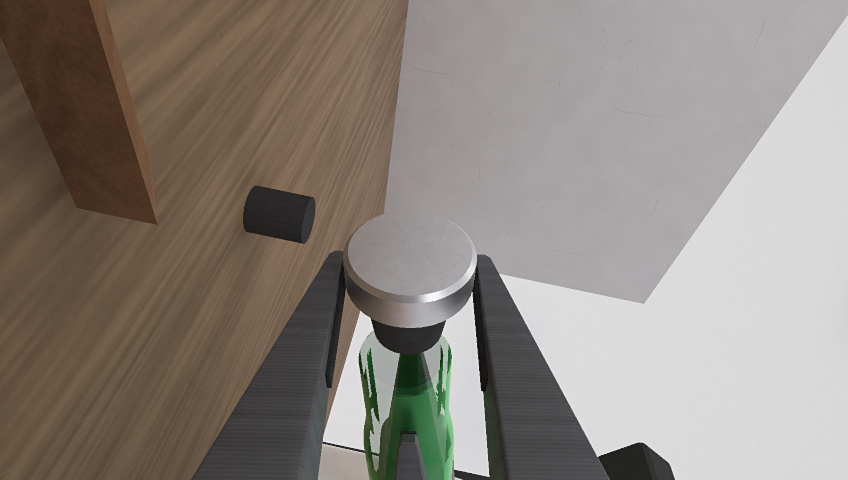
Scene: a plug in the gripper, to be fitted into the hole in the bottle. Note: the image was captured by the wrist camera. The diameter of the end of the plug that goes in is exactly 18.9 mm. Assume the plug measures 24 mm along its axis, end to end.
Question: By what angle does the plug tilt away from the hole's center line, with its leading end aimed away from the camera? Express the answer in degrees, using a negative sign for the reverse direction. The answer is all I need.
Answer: 0.0
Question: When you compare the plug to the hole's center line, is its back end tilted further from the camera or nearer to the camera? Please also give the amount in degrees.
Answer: 0.0 degrees
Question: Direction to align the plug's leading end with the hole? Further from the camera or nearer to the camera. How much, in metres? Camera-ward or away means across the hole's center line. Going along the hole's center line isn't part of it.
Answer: further, 0.003 m
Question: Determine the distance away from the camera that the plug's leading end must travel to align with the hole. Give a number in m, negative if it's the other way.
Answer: 0.003
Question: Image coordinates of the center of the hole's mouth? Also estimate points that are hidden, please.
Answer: (405, 355)
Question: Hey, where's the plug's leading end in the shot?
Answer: (408, 326)
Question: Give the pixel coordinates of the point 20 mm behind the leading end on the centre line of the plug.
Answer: (410, 263)
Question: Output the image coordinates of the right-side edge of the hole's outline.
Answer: (443, 353)
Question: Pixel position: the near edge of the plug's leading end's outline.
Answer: (409, 354)
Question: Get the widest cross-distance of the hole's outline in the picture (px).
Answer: 76 px
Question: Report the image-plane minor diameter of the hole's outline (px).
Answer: 63 px
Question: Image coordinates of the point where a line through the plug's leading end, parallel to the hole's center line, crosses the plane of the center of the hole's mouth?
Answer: (409, 365)
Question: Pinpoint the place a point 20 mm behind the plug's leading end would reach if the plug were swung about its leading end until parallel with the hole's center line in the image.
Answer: (406, 263)
